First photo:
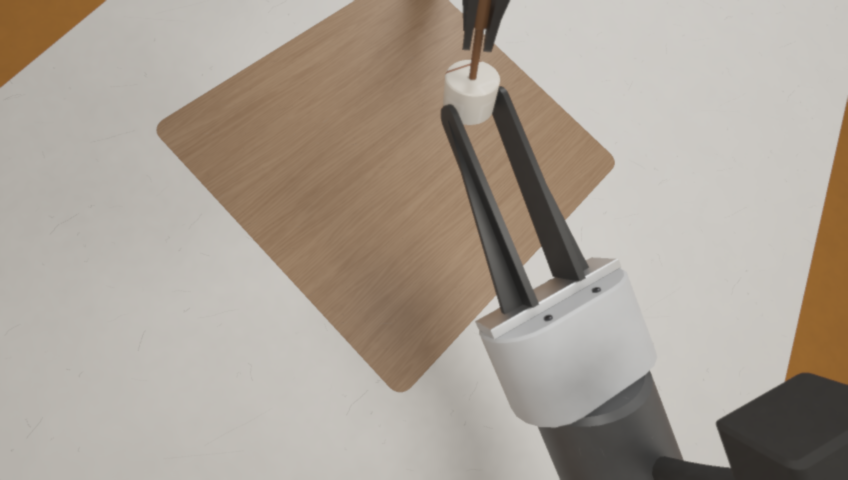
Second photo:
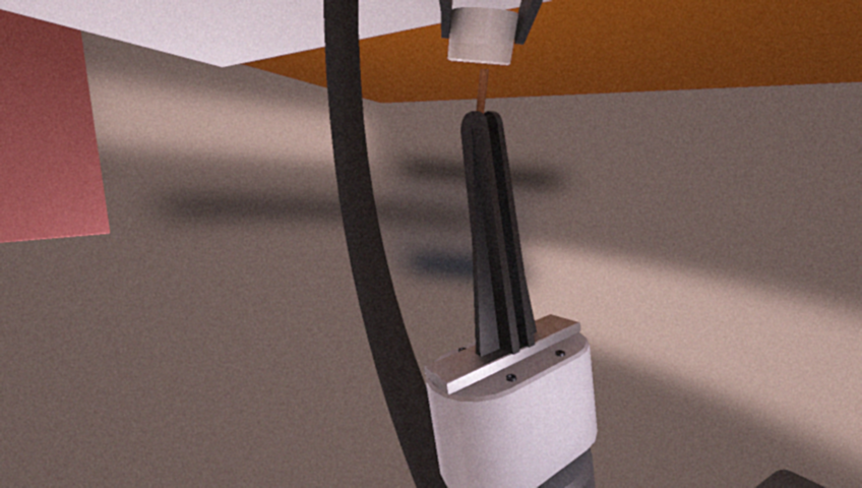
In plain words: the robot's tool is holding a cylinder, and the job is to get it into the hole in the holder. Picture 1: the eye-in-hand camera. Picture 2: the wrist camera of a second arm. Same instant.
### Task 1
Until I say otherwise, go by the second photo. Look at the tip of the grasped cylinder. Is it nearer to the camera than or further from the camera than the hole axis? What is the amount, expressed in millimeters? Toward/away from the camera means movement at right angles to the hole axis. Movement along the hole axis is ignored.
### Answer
Nearer, 4 mm

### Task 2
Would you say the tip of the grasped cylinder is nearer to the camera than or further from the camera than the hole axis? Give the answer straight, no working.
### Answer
Nearer
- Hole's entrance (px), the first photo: [471, 77]
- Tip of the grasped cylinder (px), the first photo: [472, 78]
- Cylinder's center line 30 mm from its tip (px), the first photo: [481, 17]
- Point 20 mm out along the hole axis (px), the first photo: [477, 39]
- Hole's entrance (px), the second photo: [480, 62]
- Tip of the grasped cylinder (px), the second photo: [484, 69]
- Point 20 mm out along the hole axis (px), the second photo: [474, 107]
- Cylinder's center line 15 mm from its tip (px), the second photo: [480, 103]
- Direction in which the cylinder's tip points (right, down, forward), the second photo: [0.05, -0.88, -0.48]
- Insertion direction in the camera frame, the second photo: [0.07, -0.87, -0.48]
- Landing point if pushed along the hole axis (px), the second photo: [485, 63]
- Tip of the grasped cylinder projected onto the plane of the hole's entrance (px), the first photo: [471, 82]

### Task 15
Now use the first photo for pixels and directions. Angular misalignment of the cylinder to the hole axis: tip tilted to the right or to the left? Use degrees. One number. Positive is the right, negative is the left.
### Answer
1
